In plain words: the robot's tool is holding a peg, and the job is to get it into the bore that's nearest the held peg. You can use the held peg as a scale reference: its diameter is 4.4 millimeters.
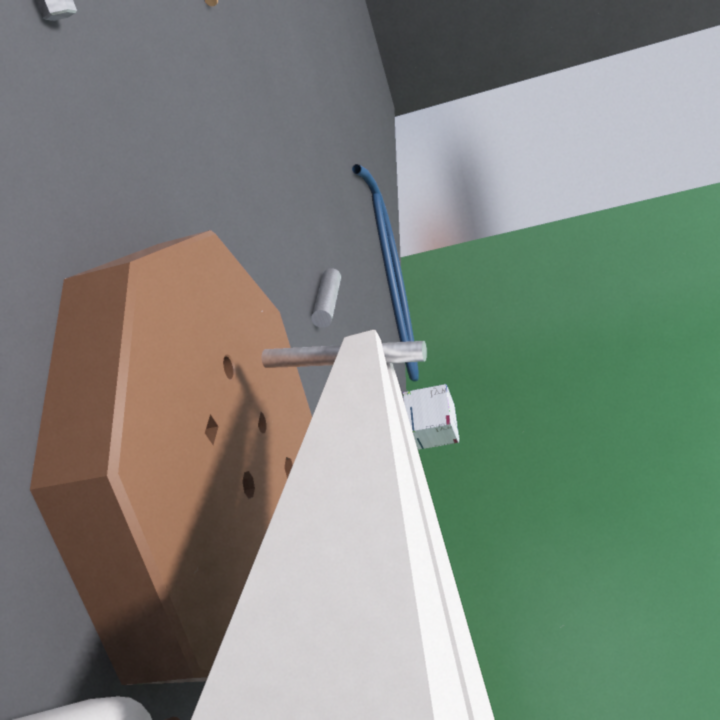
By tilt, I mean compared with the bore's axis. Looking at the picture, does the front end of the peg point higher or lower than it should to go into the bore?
higher

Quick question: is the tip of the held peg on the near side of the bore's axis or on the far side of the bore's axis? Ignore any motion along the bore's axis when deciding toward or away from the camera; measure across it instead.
far side

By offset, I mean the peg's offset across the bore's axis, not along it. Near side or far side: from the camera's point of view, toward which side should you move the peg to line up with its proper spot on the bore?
Near side

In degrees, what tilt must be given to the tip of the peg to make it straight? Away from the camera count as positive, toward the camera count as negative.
-6°

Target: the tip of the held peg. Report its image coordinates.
(266, 358)

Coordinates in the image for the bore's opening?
(229, 367)

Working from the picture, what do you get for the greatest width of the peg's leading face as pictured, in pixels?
19 px

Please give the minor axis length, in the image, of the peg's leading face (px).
9 px

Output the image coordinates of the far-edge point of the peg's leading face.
(270, 357)

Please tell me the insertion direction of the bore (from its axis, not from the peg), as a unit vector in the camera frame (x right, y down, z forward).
[-0.96, 0.20, 0.21]

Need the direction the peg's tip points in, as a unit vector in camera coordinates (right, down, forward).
[-0.95, 0.04, 0.31]

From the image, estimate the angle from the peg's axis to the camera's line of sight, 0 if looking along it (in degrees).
63°

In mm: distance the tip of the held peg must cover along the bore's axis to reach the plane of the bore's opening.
8.6 mm

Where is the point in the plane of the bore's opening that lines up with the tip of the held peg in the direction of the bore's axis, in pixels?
(232, 365)

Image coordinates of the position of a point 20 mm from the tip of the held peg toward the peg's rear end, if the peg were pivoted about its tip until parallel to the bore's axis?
(347, 341)
